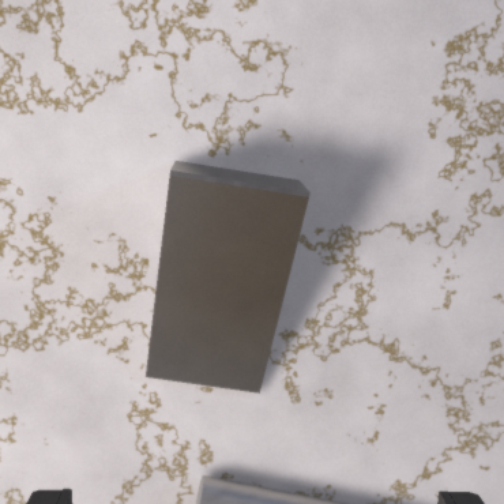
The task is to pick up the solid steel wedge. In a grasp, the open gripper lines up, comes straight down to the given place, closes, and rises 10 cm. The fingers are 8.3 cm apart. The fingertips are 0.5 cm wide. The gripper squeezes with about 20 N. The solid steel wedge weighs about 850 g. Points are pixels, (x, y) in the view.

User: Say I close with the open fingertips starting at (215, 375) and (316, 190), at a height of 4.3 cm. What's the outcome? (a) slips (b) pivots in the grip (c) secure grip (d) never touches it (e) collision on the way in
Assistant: d
